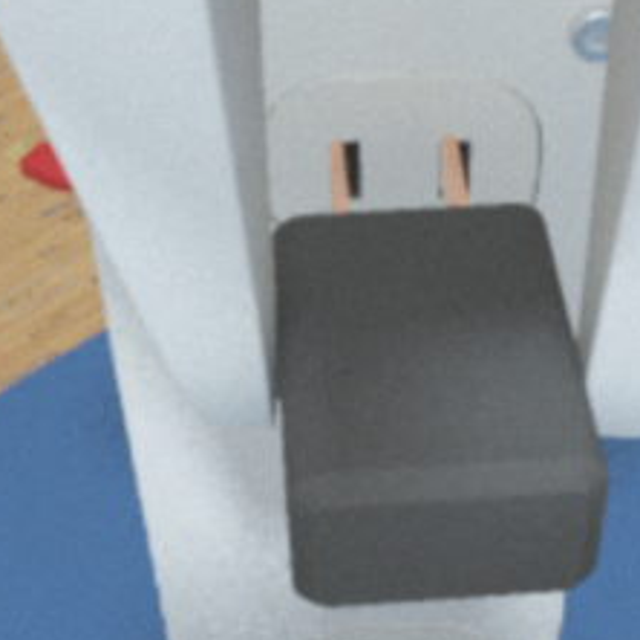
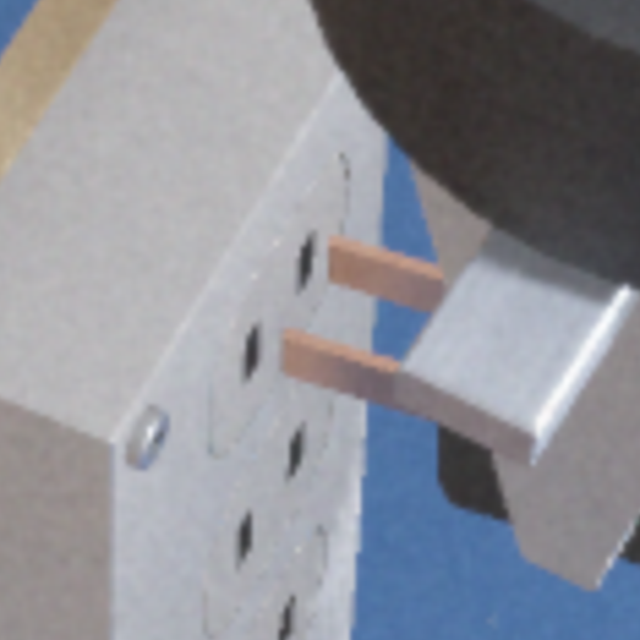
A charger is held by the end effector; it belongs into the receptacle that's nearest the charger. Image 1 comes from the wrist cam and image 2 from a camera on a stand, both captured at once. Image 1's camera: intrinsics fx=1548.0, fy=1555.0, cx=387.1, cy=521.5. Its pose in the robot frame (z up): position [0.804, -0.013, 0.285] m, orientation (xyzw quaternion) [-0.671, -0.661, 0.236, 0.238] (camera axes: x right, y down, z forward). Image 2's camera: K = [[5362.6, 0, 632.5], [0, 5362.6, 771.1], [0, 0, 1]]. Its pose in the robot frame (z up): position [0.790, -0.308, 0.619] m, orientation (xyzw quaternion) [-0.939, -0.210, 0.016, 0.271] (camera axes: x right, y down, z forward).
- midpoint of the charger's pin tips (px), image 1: (391, 160)
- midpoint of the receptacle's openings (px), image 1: (400, 170)
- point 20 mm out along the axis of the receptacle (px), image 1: (403, 287)
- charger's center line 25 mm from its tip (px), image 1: (412, 302)
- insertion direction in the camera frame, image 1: [-0.01, -0.78, 0.63]
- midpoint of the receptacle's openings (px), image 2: (279, 307)
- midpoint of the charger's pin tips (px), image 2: (305, 303)
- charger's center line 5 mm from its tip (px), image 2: (351, 317)
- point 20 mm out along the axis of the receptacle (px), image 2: (455, 380)
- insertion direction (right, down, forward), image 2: [-0.91, -0.39, 0.14]
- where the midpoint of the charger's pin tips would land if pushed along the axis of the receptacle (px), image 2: (275, 290)
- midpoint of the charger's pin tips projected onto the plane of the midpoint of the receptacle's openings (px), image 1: (391, 141)
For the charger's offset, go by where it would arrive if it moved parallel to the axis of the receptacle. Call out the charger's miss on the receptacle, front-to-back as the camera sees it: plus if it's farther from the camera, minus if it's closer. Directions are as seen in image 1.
-4 mm
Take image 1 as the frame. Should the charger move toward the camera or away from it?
away
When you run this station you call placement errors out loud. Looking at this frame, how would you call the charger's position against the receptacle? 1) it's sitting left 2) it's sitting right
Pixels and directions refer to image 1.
1
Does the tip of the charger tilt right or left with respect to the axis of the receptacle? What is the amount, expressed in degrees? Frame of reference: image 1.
4° left
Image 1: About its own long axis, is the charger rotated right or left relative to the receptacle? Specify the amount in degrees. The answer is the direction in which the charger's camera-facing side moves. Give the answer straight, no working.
0°
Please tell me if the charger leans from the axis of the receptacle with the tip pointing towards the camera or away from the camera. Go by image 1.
away
